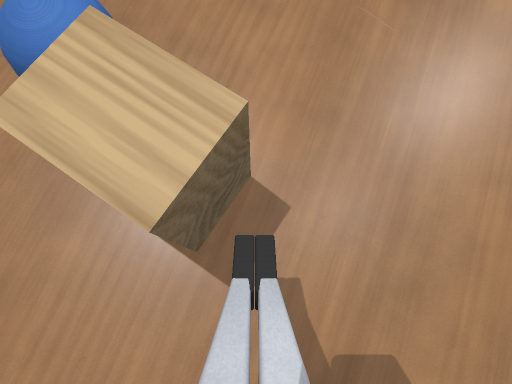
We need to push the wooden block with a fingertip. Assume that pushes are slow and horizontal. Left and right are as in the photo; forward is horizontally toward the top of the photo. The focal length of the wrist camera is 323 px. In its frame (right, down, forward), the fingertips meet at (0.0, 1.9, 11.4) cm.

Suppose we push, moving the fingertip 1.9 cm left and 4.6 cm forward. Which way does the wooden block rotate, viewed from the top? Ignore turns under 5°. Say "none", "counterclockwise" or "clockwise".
counterclockwise

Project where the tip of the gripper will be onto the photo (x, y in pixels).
(204, 124)

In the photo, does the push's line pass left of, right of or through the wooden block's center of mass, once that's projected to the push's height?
Right of it

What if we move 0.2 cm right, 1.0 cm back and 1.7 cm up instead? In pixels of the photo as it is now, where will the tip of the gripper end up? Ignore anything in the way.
(263, 274)

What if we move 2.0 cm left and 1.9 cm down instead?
(206, 248)

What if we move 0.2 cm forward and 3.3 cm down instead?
(254, 247)

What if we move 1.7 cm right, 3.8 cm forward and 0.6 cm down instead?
(297, 149)

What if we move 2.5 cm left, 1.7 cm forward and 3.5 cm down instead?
(202, 215)
